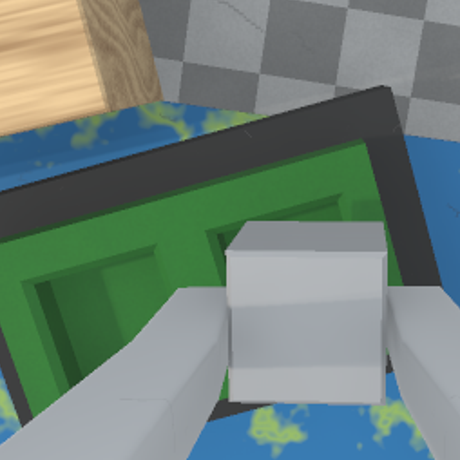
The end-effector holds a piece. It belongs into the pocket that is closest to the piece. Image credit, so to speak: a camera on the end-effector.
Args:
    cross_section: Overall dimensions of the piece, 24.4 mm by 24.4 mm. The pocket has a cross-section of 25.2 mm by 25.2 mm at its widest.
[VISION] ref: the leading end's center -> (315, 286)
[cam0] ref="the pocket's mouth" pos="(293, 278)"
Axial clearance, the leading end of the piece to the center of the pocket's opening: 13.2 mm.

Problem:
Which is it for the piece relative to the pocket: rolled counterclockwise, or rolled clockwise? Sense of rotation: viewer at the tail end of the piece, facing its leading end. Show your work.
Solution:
Across its leading end, its midline runs from (253, 285) to (377, 286)
Matched to the pocket, that would run from (255, 301) to (375, 270)
So it's rolled about 15° clockwise
=> Clockwise
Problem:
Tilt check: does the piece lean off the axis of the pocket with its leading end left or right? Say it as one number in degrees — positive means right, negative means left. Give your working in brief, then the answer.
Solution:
Leading end at (315, 286)
20 mm back along its center line: (307, 323)
If it were straight, that would be at (316, 323)
The difference has a component of 8.7 px left
At about 6.41 px/mm, that's 8.7 / 6.41 = 1.4 mm
Its tail end leans asin(1.4 / 20) = 4° that way, so its leading end points right
=> 4
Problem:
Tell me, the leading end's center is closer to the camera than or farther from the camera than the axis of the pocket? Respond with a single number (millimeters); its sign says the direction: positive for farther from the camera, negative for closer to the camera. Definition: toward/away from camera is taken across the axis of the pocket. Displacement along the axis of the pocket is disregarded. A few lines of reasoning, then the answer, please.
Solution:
Leading end at (315, 286), pocket at (293, 278)
Gap along the axis ≈ 13.2 mm
Pushed straight in, it lands at (314, 267)
Its miss has a component of 11.9 px closer to the camera
Scale that way ≈ 4.84 px/mm
Offset = 11.9 / 4.84 = 2.5 mm
=> -2.5
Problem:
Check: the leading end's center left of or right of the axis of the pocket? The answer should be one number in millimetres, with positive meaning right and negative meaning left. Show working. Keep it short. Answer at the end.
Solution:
Leading end at (315, 286), pocket at (293, 278)
Gap along the axis ≈ 13.2 mm
Pushed straight in, it lands at (314, 267)
Its miss has a component of 20.8 px right
Scale that way ≈ 4.99 px/mm
Offset = 20.8 / 4.99 = 4.2 mm
=> 4.2
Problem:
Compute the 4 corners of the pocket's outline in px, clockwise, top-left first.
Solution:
(215, 236), (337, 202), (370, 320), (250, 352)
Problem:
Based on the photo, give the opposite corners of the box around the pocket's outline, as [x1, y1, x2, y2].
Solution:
[215, 202, 370, 352]
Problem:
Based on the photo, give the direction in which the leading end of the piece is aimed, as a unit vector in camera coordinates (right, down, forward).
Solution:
[0.05, -0.15, 0.99]
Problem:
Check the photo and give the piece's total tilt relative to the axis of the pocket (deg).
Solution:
4
